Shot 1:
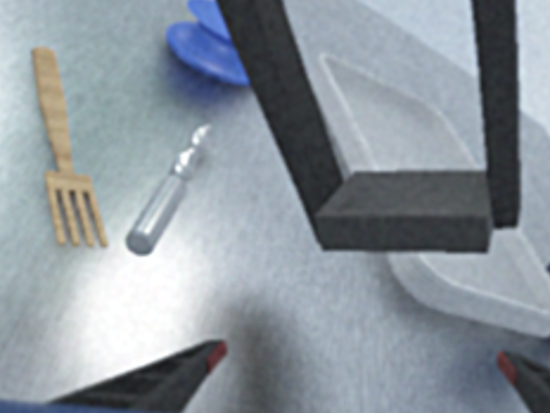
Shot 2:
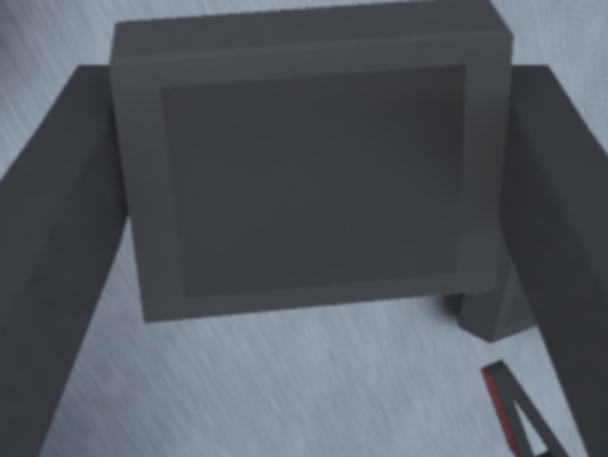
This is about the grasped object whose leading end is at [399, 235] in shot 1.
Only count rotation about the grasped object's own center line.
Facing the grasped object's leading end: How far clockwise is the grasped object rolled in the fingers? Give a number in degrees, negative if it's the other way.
6
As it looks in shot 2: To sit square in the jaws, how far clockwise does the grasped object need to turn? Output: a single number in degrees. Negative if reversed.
6
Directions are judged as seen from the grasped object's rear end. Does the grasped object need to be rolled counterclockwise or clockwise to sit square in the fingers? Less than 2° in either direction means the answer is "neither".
clockwise
